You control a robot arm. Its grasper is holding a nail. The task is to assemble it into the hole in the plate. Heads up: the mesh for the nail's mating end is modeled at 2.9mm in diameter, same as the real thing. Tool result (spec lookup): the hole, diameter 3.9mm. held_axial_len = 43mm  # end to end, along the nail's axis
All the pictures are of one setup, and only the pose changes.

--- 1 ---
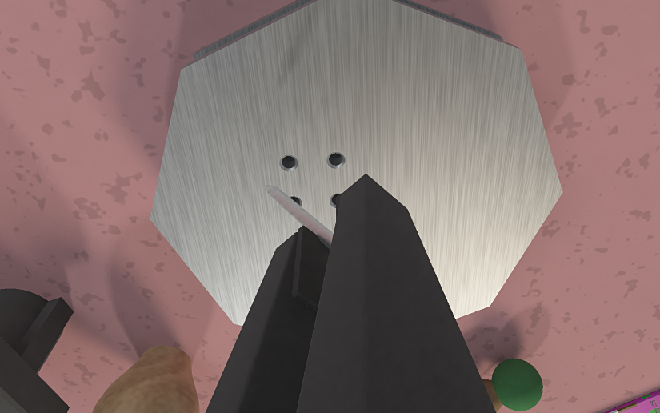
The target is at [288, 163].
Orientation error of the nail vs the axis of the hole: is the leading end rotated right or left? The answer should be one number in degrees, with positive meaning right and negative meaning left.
-27
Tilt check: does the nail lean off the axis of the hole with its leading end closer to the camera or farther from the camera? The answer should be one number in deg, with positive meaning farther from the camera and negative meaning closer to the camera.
+12
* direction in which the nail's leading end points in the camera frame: [-0.53, -0.33, 0.78]

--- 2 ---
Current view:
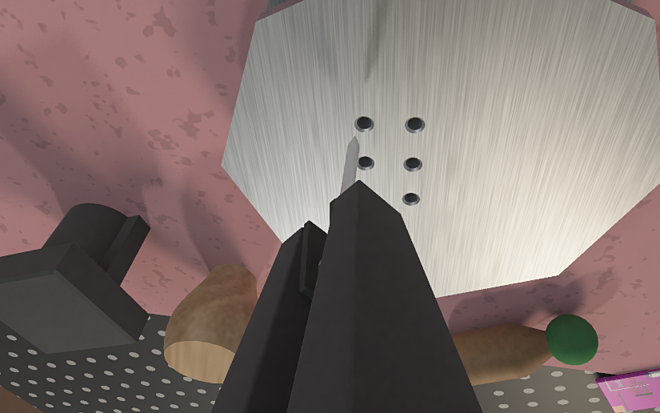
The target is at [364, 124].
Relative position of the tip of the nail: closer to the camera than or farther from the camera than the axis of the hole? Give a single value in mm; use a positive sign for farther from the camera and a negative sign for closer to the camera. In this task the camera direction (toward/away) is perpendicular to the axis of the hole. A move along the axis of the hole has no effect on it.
-1.3
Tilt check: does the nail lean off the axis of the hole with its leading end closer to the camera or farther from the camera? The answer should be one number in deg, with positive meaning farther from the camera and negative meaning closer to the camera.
+3
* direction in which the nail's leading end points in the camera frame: [0.09, -0.62, 0.78]

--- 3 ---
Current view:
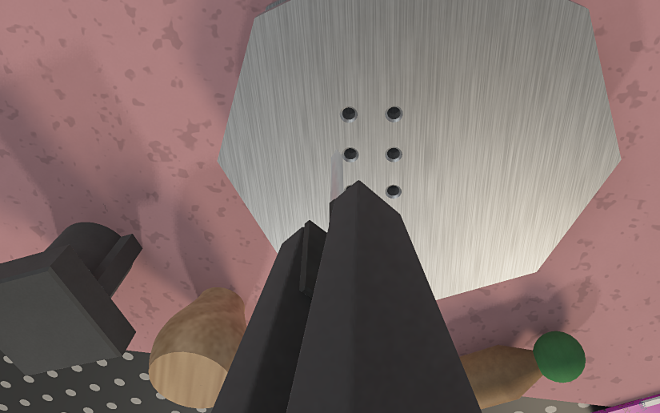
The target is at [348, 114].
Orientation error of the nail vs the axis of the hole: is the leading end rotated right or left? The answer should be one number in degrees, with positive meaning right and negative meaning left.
-5
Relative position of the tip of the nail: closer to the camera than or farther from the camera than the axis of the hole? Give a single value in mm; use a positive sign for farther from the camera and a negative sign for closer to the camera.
+0.6
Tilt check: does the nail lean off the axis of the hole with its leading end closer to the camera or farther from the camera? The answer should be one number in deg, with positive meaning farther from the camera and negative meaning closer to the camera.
-2
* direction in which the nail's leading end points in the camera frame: [-0.02, -0.55, 0.83]

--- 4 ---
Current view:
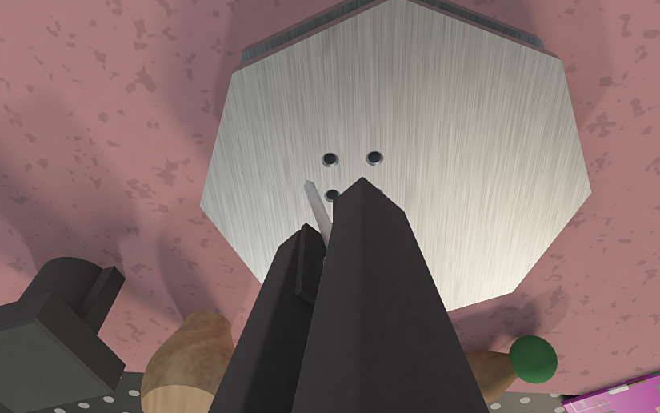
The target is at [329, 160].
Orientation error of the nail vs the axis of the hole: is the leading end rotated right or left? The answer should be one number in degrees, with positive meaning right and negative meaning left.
-11
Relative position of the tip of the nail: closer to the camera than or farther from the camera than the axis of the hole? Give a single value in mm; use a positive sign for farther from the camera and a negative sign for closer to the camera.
-4.1
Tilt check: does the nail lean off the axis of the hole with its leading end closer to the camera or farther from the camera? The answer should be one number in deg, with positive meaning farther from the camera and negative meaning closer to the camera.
+15
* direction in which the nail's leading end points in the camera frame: [-0.22, -0.35, 0.91]

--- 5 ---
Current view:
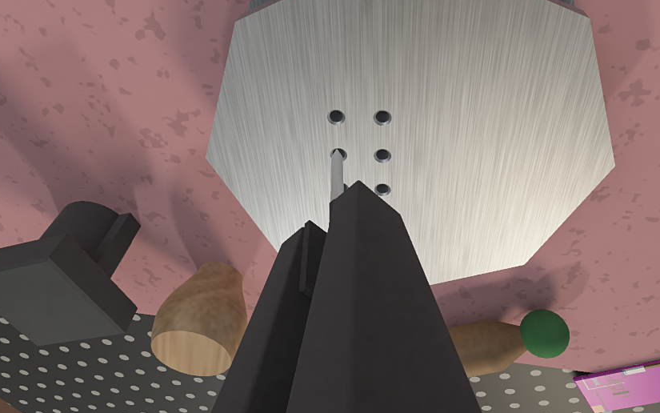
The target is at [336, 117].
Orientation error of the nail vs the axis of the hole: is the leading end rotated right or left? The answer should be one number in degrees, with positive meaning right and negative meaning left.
-5
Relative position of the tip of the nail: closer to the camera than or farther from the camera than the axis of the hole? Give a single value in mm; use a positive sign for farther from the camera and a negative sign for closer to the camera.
-2.1
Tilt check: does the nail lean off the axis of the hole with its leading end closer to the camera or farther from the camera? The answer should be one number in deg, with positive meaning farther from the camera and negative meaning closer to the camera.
+7
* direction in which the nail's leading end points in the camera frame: [-0.02, -0.55, 0.83]

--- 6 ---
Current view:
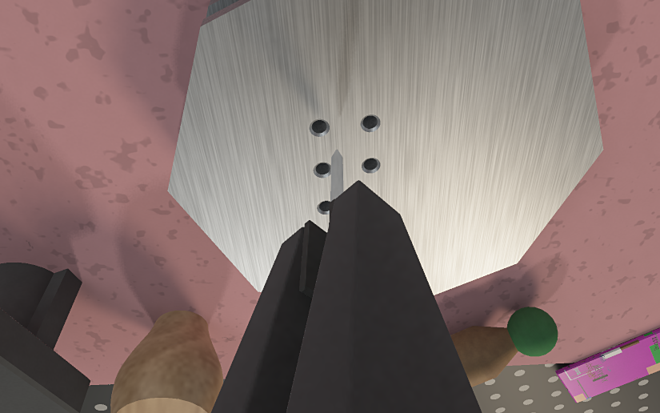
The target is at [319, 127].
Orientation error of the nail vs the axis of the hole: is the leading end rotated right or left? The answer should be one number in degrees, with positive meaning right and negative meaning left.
+5
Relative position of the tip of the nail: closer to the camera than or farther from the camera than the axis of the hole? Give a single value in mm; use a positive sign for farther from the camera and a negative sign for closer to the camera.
+4.2
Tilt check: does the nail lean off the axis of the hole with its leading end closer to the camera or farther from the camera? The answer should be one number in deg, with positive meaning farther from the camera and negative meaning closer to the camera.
+3
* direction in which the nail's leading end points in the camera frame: [-0.02, -0.55, 0.83]
